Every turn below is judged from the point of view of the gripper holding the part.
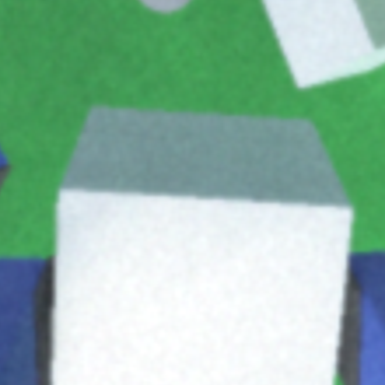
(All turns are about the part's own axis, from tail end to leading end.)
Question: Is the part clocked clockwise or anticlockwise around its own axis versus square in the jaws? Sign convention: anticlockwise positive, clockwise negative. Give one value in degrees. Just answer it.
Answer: -4.4
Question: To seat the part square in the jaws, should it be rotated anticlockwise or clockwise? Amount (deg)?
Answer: 4.4 deg anticlockwise
